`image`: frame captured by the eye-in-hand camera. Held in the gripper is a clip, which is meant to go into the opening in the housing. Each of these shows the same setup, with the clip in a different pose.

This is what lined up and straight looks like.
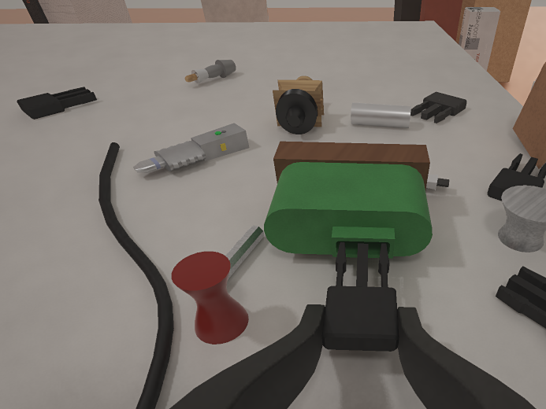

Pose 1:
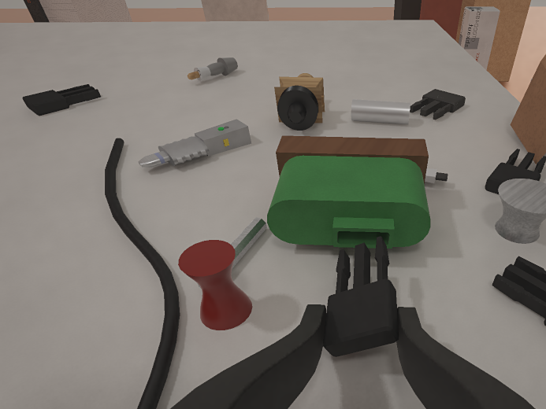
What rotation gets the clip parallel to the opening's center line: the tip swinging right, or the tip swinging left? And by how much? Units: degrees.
0.0°

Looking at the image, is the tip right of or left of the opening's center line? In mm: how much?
0.0 mm

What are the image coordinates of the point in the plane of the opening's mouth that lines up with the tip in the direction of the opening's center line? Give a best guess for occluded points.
[363, 238]

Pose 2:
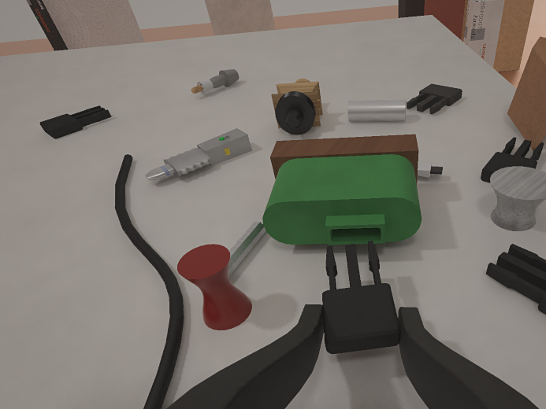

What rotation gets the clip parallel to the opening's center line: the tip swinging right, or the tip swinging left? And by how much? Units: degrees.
7.6° right

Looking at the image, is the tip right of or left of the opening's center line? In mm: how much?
2.0 mm left

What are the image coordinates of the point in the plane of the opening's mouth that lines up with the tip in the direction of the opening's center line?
[351, 232]

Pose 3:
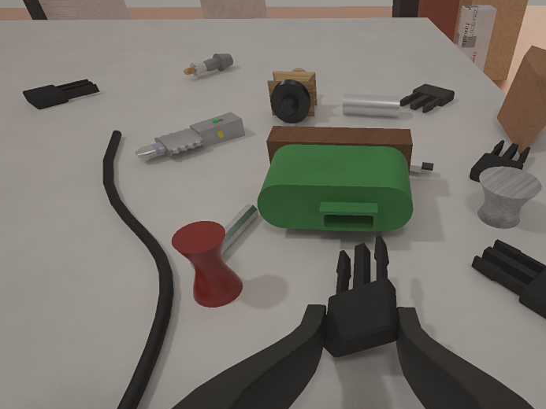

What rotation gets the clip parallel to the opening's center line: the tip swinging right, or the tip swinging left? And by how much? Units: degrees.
0.1° left

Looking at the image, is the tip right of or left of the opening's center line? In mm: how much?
7.1 mm right

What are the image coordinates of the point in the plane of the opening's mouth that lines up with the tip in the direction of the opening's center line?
[363, 222]

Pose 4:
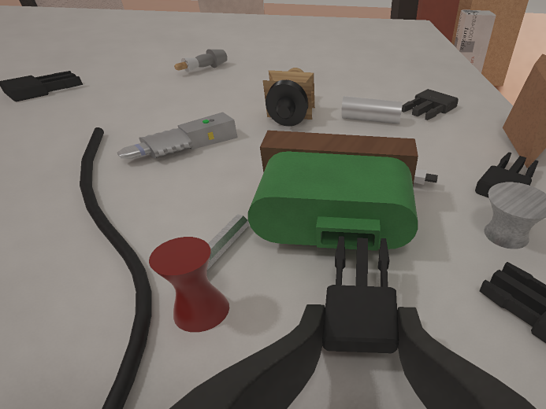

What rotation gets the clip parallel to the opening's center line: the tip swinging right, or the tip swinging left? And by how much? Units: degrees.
0.7° right

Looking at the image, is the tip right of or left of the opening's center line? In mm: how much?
6.3 mm right

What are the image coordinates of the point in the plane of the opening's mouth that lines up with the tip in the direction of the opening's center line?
[362, 239]

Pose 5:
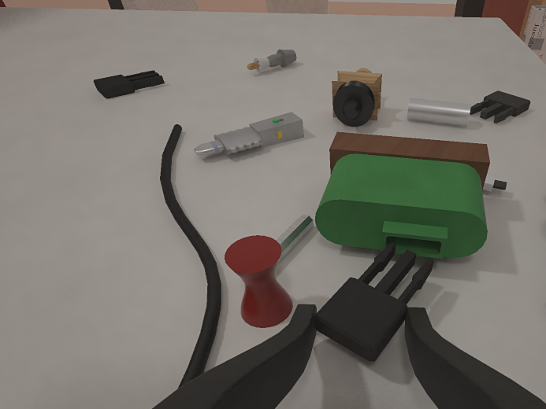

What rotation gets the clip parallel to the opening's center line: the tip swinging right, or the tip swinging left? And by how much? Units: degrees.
24.9° left

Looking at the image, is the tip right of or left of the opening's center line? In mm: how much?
0.3 mm left

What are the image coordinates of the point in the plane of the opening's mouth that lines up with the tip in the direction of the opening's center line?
[412, 249]

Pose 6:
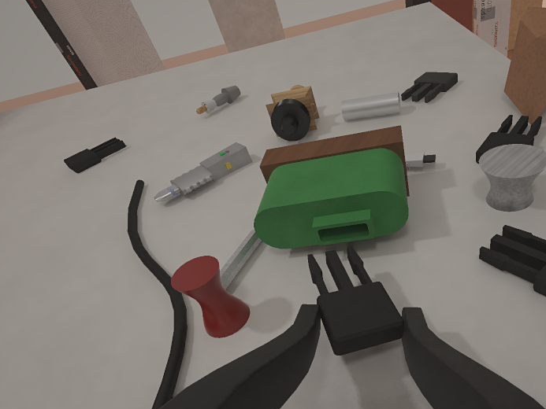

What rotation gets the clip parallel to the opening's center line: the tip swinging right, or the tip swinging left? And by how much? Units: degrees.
20.1° right

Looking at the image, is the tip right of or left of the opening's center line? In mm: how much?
4.9 mm left

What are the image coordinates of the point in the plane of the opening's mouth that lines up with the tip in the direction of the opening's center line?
[332, 234]

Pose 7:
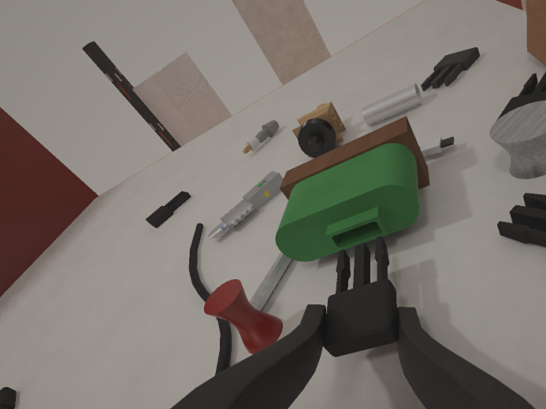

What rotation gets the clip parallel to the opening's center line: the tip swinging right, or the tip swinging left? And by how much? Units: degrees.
2.8° right

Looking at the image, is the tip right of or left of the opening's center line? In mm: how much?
3.5 mm right

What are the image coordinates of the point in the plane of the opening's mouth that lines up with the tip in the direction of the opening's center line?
[364, 231]
